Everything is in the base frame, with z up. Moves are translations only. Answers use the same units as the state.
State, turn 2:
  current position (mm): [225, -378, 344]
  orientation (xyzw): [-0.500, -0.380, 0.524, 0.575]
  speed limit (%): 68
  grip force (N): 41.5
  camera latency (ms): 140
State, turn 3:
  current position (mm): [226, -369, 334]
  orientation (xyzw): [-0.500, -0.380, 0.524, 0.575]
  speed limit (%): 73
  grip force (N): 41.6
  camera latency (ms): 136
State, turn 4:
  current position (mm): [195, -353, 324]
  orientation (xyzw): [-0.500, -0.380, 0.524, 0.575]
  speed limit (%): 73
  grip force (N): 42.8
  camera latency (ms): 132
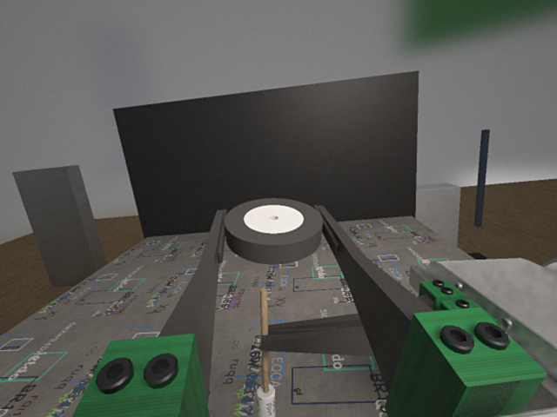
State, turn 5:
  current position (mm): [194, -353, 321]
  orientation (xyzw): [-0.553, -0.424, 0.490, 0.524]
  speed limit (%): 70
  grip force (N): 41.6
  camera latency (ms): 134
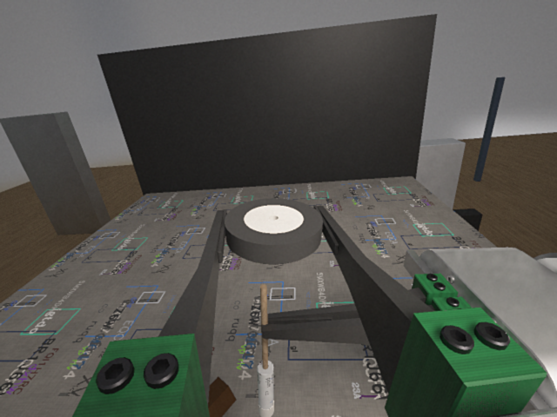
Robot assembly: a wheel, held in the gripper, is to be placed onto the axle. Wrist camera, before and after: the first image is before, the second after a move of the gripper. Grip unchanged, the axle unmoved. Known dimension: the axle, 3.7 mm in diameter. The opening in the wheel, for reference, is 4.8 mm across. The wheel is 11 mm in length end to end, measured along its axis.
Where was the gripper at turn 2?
[225, -378, 344]
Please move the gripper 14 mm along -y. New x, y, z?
[194, -367, 321]
